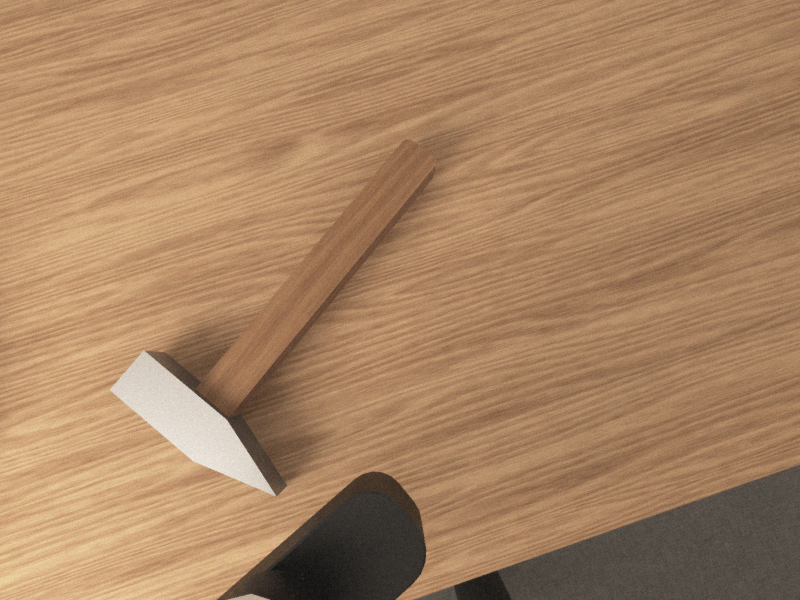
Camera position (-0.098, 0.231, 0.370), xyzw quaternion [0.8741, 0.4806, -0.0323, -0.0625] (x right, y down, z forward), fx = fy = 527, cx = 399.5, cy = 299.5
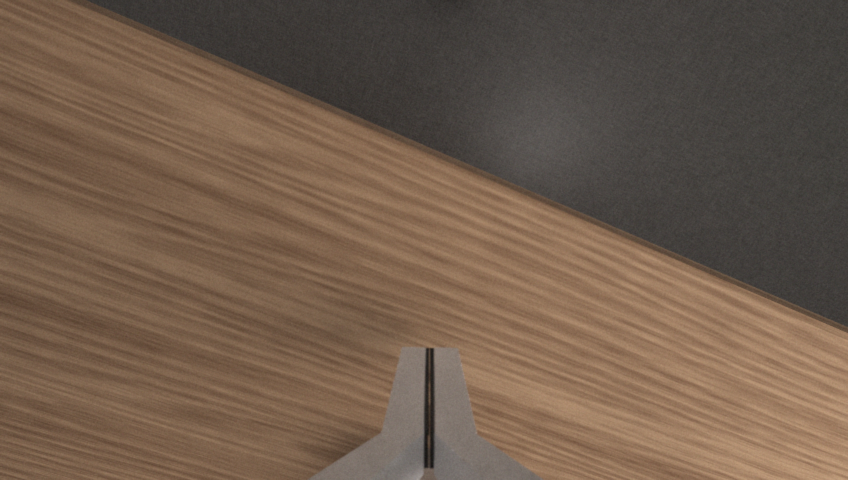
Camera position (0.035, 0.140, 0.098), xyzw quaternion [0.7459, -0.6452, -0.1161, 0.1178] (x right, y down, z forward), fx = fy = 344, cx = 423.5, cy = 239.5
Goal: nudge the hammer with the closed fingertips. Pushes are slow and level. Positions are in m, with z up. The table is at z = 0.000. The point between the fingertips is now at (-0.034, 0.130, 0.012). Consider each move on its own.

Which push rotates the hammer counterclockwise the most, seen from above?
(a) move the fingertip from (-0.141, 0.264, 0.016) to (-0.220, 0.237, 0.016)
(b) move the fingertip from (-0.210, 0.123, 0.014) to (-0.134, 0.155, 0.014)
(a)

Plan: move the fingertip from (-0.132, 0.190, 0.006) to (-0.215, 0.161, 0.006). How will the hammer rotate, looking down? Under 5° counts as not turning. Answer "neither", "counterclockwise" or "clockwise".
counterclockwise

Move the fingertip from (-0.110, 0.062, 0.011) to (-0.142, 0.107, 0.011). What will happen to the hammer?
It slides along with almost no turn.
